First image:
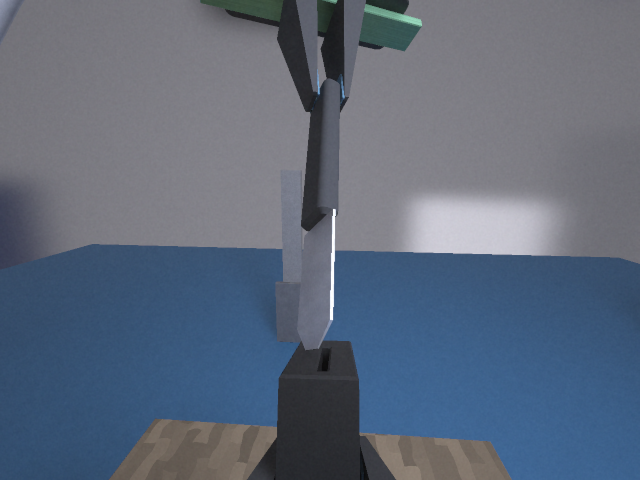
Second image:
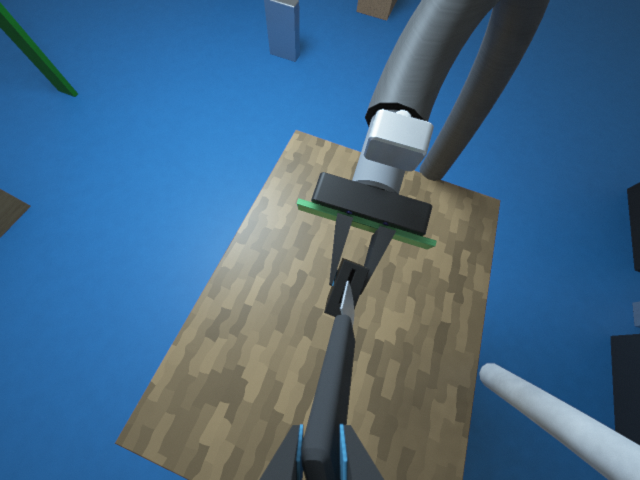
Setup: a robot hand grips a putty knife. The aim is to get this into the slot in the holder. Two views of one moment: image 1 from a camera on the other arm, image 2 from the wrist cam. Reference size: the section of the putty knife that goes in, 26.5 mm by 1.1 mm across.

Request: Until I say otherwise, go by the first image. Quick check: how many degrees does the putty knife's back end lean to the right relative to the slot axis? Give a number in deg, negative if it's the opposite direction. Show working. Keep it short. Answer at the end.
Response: Tip at (311, 349)
50 mm back along its center line: (318, 222)
If it were straight, that would be at (313, 206)
The difference has a component of 4.5 px to the right
At about 2.53 px/mm, that's 4.5 / 2.53 = 1.8 mm
Its back end leans asin(1.8 / 50) = 2° that way, so its tip points to the left
Answer: 2
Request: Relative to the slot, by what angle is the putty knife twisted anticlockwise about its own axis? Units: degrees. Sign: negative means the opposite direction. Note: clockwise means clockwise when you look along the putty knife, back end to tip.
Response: 30
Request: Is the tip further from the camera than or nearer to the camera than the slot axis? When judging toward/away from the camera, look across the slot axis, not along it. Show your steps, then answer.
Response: Tip at (311, 349), slot at (324, 356)
Gap along the axis ≈ 1.4 mm
Pushed straight in, it lands at (311, 353)
Its miss has a component of 2.7 px further from the camera
Scale that way ≈ 0.81 px/mm
Offset = 2.7 / 0.81 = 3.3 mm
Answer: further
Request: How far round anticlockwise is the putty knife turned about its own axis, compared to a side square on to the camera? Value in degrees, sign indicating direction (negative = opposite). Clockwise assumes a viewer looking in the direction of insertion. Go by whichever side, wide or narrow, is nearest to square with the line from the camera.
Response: 25
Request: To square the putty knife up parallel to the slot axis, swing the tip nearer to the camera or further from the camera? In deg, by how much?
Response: further, 18°
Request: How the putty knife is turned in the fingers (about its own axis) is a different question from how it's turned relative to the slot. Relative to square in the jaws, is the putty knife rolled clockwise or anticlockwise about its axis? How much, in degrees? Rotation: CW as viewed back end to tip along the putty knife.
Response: anticlockwise, 11°
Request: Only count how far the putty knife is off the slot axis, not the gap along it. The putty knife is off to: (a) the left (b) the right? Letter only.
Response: a
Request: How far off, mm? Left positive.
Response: 4.2 mm
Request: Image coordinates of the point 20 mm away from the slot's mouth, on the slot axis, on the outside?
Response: (324, 294)
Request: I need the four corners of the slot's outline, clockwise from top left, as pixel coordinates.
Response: (322, 346), (330, 346), (327, 370), (316, 370)
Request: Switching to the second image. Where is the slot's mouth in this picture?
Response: (347, 287)
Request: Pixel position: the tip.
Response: (351, 293)
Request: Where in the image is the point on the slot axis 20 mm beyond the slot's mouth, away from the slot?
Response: (348, 290)
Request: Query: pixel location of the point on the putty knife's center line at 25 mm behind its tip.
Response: (348, 309)
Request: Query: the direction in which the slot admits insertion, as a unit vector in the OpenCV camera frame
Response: [0.06, 0.05, 1.00]
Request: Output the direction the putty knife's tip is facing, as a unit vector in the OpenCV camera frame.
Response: [0.18, -0.24, 0.95]
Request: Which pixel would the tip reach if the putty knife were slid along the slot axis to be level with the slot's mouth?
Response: (351, 292)
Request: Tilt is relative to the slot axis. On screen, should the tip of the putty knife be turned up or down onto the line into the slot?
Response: down
